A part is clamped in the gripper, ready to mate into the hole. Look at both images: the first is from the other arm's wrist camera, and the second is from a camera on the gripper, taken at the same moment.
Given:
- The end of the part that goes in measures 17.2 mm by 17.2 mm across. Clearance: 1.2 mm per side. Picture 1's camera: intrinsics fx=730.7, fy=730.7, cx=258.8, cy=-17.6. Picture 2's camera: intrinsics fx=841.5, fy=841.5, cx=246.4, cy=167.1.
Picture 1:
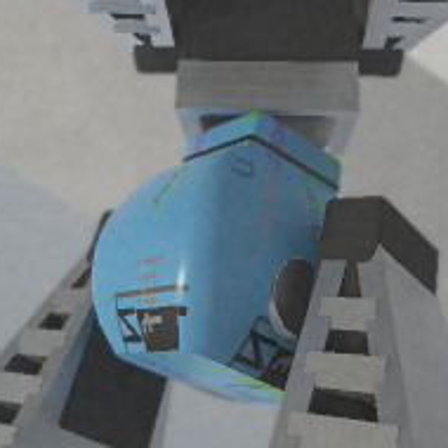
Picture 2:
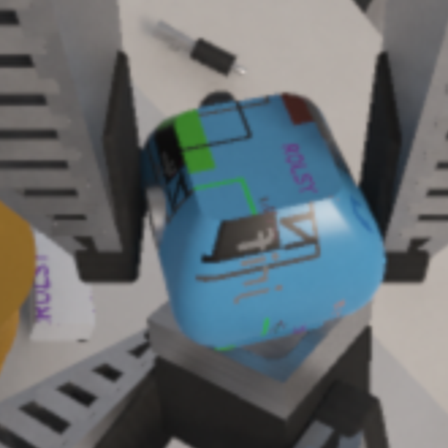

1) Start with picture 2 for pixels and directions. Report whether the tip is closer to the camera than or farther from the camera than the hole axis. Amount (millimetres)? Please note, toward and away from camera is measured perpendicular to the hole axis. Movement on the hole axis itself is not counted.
closer, 1.5 mm
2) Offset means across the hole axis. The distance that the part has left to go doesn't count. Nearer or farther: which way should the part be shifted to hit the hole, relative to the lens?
Farther
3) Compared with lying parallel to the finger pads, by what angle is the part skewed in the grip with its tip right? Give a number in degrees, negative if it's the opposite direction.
0
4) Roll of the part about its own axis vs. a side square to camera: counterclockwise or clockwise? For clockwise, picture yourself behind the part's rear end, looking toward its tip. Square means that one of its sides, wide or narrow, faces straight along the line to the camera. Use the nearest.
counterclockwise
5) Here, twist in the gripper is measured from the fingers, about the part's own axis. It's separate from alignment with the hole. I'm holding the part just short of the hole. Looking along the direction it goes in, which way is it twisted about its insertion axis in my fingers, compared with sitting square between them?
Counterclockwise
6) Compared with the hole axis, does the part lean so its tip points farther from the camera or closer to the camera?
farther
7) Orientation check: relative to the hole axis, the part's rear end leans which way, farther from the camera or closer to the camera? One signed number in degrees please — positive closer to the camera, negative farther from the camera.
16
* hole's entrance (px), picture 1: x=266, y=135
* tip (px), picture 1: x=265, y=148
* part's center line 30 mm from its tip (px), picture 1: x=213, y=364
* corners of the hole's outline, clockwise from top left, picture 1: x=198, y=115, x=336, y=117, x=326, y=152, x=207, y=150
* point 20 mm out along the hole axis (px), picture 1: x=265, y=274
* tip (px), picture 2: x=254, y=294
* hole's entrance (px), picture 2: x=261, y=301
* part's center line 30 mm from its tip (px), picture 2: x=255, y=160
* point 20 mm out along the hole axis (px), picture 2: x=254, y=194
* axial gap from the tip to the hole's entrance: 2.6 mm
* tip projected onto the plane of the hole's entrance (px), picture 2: x=255, y=307
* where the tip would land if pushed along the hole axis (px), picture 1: x=265, y=131
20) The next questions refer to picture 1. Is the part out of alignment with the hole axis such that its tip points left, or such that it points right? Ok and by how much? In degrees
right, 12°
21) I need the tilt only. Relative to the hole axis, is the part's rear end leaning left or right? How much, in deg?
left, 12°
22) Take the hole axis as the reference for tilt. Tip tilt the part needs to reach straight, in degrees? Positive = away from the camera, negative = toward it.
-11°
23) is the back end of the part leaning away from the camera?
no
